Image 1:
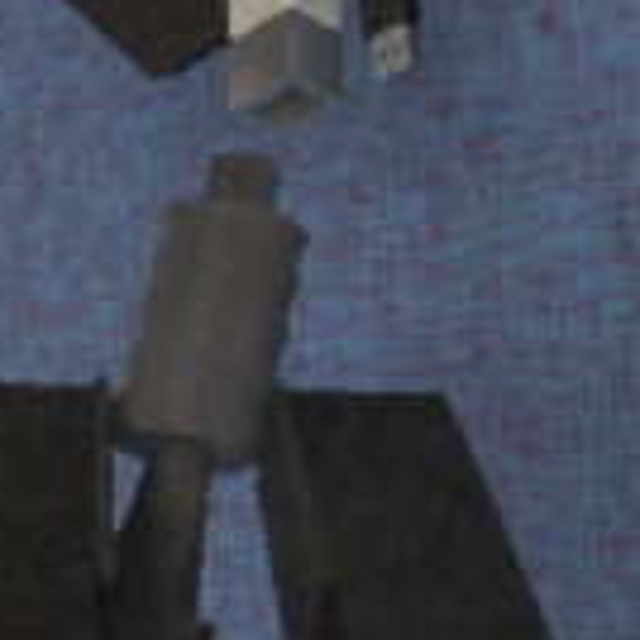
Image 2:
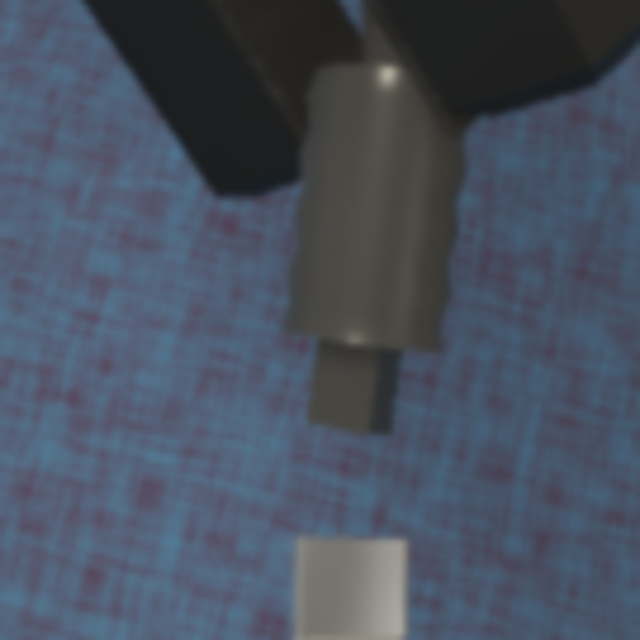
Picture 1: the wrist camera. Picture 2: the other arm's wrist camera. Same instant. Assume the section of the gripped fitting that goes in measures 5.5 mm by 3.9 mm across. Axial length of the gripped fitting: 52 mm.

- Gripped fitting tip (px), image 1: [248, 164]
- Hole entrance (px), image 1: [287, 107]
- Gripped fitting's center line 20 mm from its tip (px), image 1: [201, 369]
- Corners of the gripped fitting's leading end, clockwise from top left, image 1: [213, 151], [273, 153], [282, 177], [224, 174]
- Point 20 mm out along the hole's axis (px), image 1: [292, 302]
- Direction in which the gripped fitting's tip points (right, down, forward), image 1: [0.23, -0.90, 0.36]
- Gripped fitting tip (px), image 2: [349, 429]
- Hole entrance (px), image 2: [348, 538]
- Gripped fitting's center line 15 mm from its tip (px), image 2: [373, 236]
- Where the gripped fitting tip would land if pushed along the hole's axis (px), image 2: [348, 538]
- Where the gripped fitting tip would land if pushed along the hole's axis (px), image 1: [246, 83]
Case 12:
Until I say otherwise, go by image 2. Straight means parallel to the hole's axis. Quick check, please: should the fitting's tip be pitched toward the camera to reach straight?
Yes
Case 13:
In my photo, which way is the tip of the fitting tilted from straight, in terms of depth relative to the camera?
Away from the camera
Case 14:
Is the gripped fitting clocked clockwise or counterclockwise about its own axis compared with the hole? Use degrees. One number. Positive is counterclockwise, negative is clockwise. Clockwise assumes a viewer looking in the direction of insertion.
-34
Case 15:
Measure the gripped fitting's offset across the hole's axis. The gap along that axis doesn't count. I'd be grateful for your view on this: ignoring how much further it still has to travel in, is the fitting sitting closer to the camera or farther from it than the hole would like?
closer
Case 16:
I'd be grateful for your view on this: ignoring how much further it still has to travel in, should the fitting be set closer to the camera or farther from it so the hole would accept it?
farther
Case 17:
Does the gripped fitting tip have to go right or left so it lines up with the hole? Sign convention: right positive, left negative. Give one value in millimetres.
0.0
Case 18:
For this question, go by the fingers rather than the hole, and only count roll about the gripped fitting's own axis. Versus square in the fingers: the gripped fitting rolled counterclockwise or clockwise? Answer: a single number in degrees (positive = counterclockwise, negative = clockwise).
21
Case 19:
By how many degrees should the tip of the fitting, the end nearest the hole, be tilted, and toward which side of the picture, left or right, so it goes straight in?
7° to the right
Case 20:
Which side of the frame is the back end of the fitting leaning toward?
Right
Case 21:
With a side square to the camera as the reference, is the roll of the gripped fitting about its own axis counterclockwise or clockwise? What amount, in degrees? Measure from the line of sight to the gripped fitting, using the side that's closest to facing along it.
Hard to tell from this view: somewhere between 36° clockwise and 5° clockwise. I'd look again from closer, or from another side.
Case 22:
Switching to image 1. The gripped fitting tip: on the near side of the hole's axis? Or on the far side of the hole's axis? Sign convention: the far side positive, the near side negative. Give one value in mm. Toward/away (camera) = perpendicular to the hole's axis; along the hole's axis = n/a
-4.3
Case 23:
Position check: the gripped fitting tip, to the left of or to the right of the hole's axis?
Left
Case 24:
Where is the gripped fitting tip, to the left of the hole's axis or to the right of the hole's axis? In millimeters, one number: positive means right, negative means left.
-3.7
